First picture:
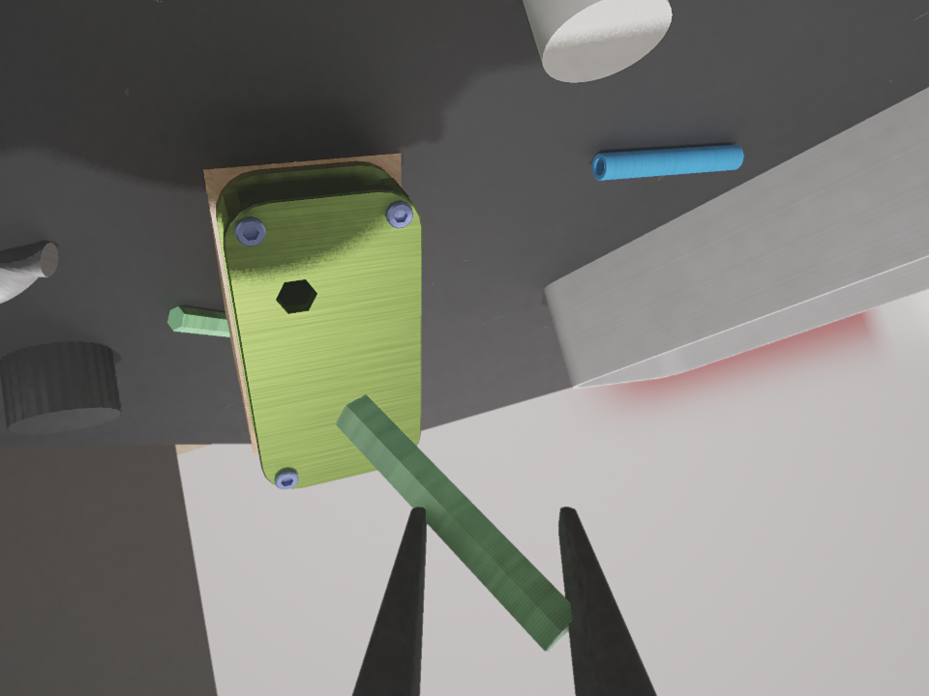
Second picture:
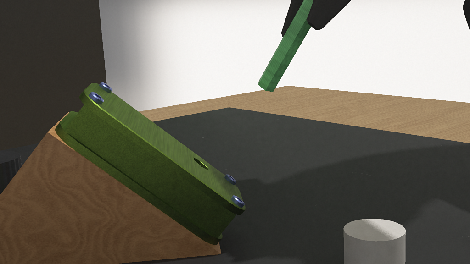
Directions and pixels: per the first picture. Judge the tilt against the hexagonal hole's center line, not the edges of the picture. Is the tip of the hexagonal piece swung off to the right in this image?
No.

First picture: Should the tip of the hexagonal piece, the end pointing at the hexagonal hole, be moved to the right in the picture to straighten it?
Yes

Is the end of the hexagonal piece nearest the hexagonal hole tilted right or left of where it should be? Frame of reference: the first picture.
left

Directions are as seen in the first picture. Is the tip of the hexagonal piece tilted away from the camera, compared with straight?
No

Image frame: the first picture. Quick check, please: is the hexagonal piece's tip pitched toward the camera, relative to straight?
Yes

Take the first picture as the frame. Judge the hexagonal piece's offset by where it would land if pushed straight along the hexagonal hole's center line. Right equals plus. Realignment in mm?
-2 mm
